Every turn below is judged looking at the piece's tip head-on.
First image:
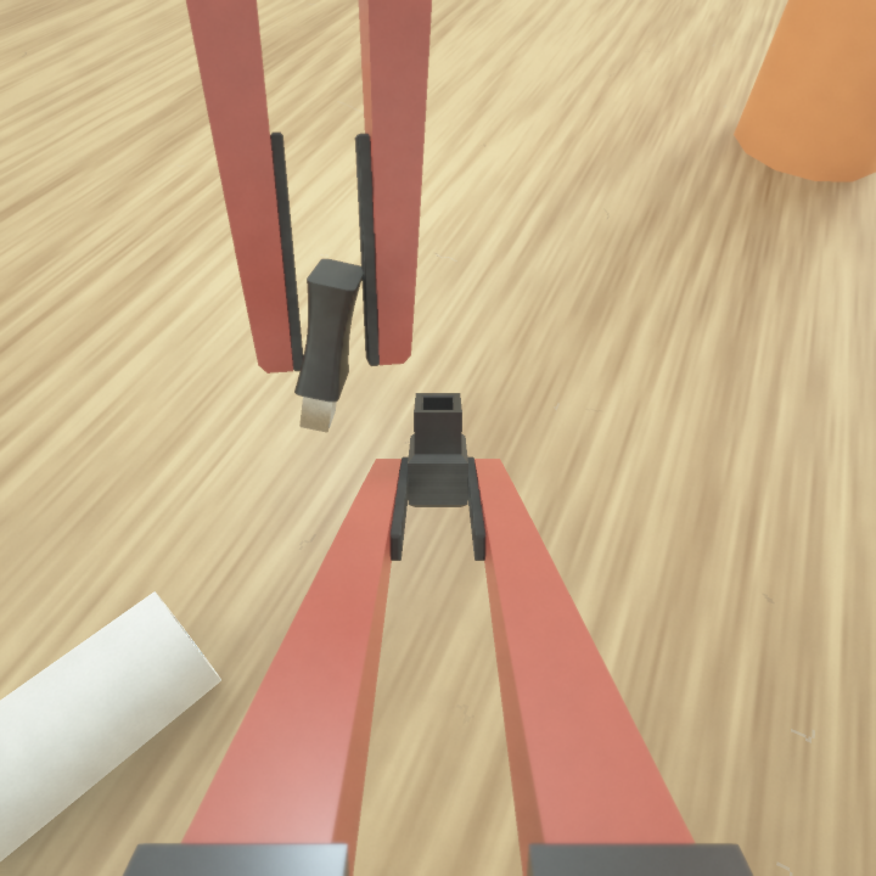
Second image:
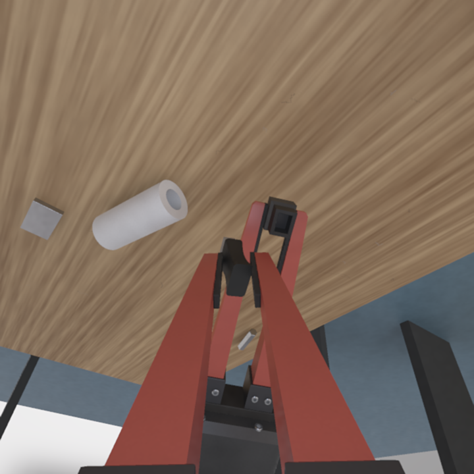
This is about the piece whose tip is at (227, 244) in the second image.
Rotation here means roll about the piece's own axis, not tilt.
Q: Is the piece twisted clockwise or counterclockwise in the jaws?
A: Counterclockwise
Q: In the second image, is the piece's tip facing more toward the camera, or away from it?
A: Away
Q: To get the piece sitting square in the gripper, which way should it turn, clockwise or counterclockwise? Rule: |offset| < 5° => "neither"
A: Clockwise
